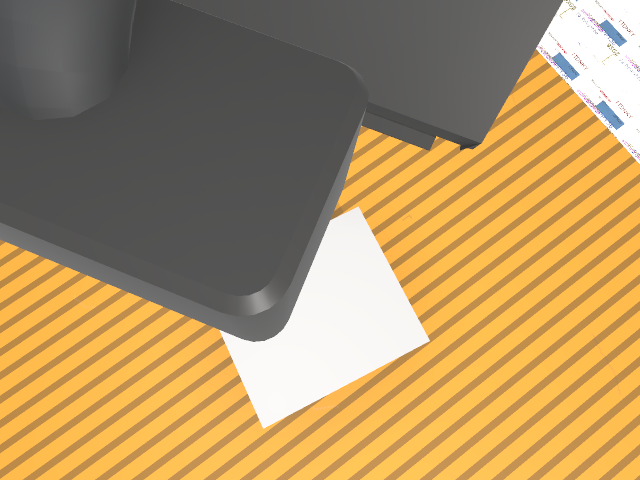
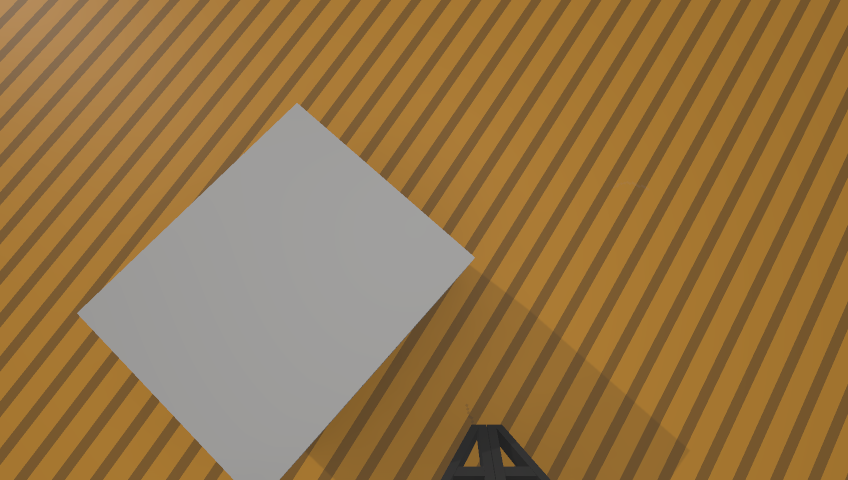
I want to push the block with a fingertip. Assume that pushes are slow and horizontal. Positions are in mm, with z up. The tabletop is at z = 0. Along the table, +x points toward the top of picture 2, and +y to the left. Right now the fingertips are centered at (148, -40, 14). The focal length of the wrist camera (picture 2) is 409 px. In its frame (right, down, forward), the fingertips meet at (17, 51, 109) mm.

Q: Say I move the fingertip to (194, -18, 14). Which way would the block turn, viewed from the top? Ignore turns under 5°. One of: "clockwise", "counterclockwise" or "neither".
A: counterclockwise

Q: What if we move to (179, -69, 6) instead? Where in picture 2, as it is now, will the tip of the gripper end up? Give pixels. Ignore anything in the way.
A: (576, 312)

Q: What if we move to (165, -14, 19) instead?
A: (389, 366)

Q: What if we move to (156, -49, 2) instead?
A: (509, 391)

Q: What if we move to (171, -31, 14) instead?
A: (452, 343)
